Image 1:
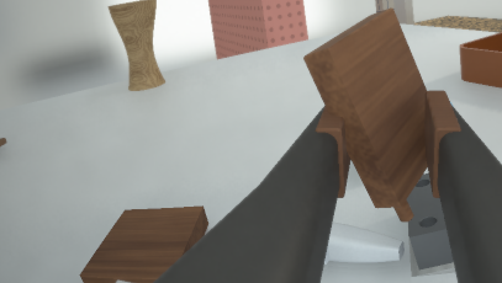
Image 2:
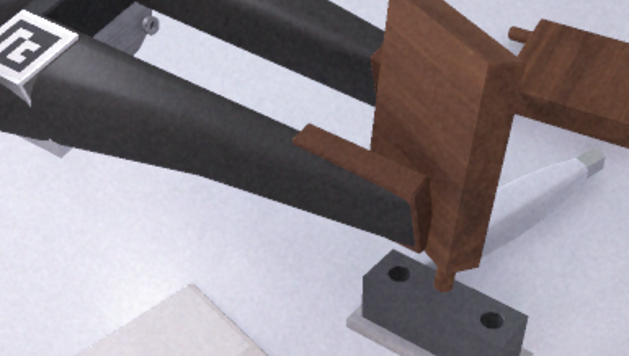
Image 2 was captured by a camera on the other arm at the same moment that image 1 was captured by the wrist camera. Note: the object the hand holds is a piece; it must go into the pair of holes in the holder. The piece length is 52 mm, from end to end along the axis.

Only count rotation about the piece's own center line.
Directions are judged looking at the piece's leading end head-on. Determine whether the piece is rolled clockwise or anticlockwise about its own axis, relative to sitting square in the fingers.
Anticlockwise
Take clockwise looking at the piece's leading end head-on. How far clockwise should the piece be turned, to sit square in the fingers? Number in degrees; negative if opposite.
28
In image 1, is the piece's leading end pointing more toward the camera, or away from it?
Away
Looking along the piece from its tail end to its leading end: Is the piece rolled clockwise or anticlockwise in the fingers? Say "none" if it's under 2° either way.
Clockwise
